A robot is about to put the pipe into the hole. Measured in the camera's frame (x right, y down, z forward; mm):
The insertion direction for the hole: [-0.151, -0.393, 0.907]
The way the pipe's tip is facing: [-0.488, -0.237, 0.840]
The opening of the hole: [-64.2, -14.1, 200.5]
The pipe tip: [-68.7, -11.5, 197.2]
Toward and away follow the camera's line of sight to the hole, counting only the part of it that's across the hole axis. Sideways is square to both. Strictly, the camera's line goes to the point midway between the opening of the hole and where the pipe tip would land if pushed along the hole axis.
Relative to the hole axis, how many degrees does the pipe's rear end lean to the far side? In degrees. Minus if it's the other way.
-16
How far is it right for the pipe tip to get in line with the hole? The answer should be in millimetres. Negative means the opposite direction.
+4
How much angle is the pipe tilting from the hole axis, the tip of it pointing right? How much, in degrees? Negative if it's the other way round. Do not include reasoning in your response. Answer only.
-15
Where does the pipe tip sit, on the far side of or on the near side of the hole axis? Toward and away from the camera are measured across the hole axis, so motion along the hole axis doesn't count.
far side
